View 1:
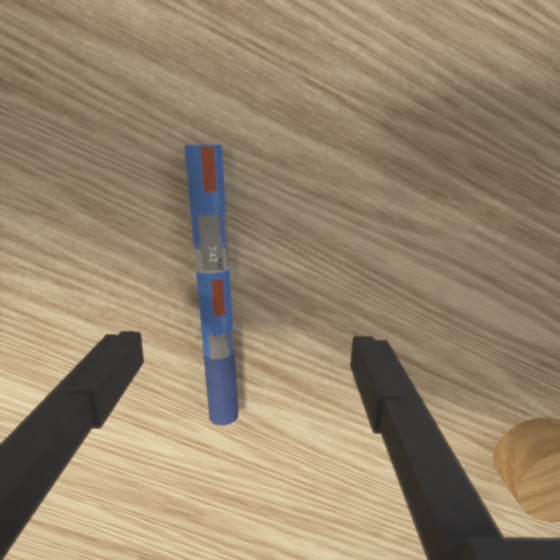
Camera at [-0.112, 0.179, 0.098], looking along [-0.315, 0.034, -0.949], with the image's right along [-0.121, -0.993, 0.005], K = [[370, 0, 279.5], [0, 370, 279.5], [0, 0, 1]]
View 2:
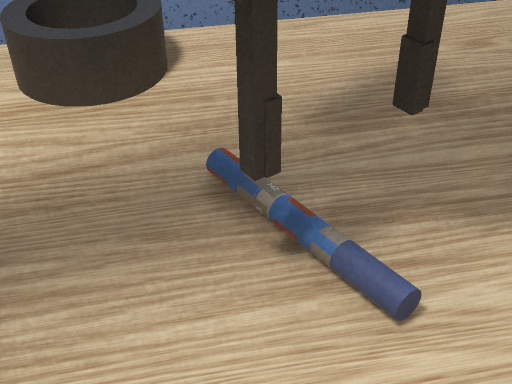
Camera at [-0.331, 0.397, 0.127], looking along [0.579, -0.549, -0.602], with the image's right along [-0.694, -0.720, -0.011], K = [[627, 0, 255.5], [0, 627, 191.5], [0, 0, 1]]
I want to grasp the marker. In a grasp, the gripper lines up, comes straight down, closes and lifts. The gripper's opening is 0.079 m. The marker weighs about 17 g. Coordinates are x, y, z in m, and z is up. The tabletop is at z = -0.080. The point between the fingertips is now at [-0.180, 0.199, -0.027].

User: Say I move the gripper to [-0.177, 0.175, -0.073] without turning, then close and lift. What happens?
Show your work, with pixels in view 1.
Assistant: Open fingertips: [222, 291] and [382, 294]
Their height above the table: 0.007 m
Way in: a finger hits the marker at [212, 310].
Answer: A finger hits the marker on the way in.

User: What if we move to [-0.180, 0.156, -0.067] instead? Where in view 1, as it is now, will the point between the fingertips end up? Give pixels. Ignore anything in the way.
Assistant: [342, 298]

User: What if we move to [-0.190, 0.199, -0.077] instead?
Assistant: [258, 320]
